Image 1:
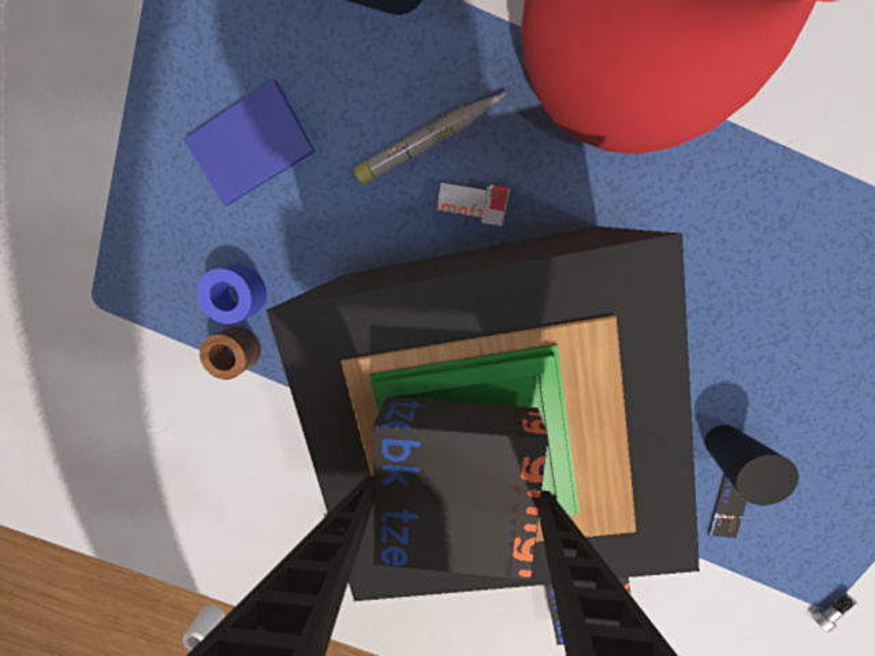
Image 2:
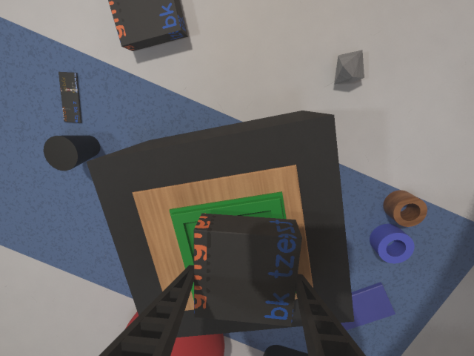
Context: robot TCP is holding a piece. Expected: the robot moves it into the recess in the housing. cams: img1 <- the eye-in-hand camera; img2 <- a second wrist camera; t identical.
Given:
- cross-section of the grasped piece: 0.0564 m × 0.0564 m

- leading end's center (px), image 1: (457, 467)
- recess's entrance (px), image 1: (477, 451)
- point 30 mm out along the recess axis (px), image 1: (478, 500)
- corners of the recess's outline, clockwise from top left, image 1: (393, 396), (539, 374), (557, 503), (422, 518)
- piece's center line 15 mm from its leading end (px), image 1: (456, 492)
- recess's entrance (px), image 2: (234, 256)
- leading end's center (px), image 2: (245, 257)
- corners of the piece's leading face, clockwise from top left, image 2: (201, 212), (295, 219), (286, 298), (201, 291)
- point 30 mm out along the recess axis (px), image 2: (230, 287)
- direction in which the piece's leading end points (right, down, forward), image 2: [0.08, -0.26, 0.96]
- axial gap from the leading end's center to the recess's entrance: 0.64 cm
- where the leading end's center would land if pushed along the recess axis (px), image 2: (246, 251)
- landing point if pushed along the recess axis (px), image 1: (458, 458)
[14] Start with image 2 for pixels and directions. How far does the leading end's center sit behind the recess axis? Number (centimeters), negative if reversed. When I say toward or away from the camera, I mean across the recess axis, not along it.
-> -0.44
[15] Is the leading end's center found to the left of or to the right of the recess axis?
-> right
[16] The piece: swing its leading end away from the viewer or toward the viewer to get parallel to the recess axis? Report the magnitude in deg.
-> 0.0°
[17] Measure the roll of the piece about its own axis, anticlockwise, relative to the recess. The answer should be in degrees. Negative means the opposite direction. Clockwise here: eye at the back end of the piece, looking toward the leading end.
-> -13.3
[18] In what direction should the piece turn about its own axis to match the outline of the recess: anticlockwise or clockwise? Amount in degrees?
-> anticlockwise, 13.3°
